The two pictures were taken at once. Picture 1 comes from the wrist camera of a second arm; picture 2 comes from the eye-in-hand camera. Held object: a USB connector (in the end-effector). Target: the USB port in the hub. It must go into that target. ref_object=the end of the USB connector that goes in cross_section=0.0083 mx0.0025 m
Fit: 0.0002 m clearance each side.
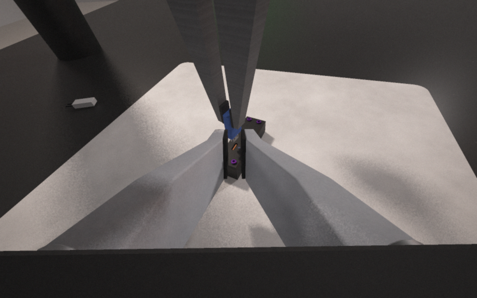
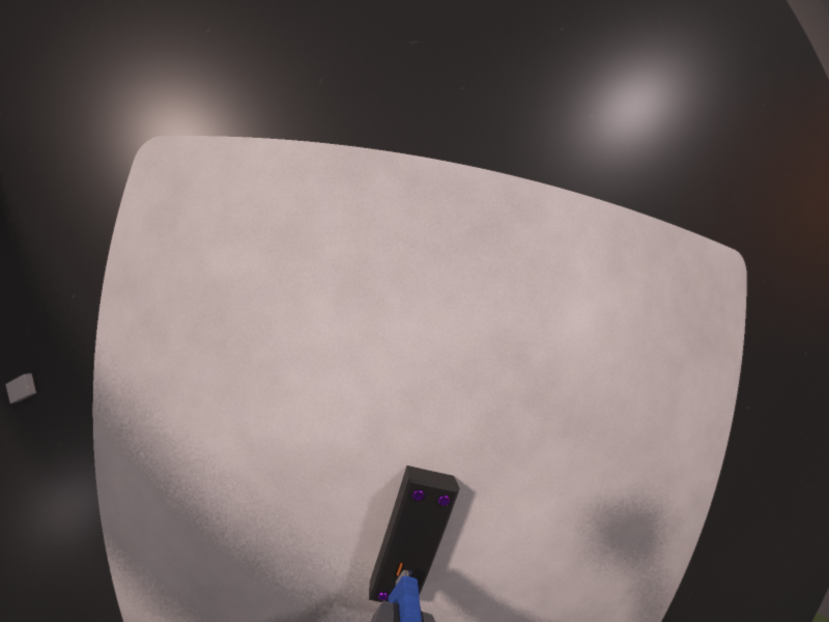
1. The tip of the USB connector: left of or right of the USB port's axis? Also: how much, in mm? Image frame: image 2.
0.7 mm right

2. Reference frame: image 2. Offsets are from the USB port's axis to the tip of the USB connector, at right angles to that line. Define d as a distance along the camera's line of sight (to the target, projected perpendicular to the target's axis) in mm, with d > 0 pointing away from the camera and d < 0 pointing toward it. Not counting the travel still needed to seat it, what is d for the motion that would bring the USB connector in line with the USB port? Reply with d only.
1.8

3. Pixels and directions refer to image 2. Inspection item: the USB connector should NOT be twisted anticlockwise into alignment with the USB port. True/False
False

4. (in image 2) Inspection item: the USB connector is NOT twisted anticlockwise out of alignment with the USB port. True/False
True

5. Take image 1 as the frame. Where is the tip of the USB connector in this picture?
(235, 139)

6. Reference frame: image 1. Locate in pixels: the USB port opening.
(234, 146)

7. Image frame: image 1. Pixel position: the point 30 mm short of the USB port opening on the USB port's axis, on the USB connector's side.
(231, 119)

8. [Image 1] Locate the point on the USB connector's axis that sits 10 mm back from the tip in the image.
(233, 130)

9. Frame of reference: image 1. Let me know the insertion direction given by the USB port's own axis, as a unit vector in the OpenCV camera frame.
[0.06, 0.66, 0.75]

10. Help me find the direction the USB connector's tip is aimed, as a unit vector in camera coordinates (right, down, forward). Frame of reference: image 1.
[0.08, 0.63, 0.77]

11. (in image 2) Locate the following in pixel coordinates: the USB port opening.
(399, 570)

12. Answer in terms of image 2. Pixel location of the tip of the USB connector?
(402, 577)

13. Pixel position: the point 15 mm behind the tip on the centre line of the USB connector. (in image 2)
(403, 602)

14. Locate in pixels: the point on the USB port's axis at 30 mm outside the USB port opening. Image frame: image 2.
(403, 619)

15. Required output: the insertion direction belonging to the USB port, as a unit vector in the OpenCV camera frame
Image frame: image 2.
[-0.08, 0.04, 1.00]

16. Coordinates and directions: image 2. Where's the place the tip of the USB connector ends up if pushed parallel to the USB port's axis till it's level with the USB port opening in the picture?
(401, 567)

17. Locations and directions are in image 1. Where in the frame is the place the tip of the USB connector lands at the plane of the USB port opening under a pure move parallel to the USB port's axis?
(235, 145)

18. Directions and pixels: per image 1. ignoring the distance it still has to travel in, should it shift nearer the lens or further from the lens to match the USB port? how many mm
nearer the lens, 1.6 mm

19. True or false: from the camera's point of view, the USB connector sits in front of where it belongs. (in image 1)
False

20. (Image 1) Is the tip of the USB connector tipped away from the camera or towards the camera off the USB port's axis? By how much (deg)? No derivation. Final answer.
2 deg away

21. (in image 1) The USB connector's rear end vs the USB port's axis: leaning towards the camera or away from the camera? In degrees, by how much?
2 deg towards
